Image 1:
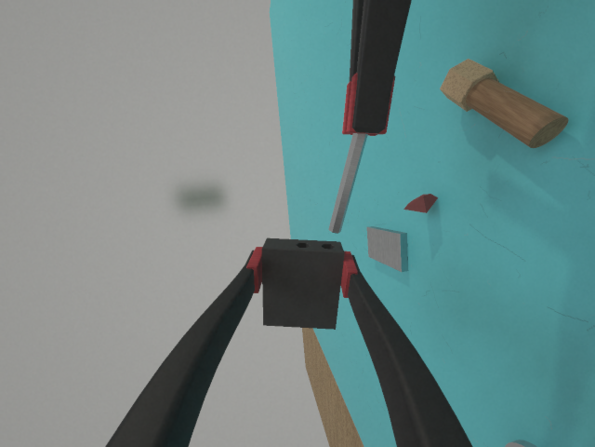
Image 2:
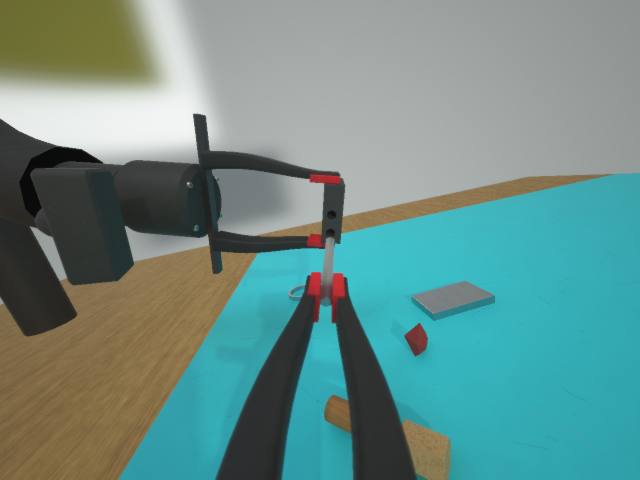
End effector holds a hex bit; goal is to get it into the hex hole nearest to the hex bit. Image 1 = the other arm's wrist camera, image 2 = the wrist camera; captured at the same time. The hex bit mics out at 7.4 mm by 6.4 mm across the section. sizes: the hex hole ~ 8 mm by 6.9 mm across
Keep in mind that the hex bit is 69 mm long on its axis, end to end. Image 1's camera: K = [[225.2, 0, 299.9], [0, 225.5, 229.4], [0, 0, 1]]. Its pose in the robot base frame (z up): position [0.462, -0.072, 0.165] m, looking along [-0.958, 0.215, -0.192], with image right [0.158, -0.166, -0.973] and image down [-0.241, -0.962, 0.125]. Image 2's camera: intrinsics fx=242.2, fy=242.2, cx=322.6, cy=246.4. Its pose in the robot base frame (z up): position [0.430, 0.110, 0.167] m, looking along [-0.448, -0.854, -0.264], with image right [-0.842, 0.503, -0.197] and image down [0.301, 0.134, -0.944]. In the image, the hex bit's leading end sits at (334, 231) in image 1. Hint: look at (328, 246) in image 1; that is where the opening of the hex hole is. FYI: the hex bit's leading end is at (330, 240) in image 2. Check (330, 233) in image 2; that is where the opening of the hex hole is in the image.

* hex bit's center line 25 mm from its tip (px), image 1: (345, 189)
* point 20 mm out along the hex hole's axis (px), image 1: (330, 213)
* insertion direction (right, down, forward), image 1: [-0.04, 0.94, 0.34]
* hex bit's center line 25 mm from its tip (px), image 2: (328, 258)
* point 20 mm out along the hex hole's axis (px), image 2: (330, 241)
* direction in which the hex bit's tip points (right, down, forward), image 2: [0.06, -0.50, 0.86]
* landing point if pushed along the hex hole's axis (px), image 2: (330, 236)
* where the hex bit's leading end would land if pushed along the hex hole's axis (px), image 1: (333, 246)

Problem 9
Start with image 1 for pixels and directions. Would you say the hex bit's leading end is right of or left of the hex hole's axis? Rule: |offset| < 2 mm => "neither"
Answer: right

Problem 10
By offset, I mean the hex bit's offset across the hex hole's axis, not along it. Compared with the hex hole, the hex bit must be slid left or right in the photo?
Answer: Left

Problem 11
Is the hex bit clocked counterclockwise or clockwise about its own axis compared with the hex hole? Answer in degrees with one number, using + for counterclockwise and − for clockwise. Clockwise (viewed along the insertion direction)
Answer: +1

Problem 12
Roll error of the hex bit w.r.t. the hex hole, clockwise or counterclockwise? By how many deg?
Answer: counterclockwise, 1 degree

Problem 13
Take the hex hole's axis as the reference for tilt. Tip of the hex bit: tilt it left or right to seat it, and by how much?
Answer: Right by 9°

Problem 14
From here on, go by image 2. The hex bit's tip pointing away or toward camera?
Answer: toward

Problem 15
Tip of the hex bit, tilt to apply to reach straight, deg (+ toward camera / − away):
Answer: -9°

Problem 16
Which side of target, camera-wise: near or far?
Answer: Far.
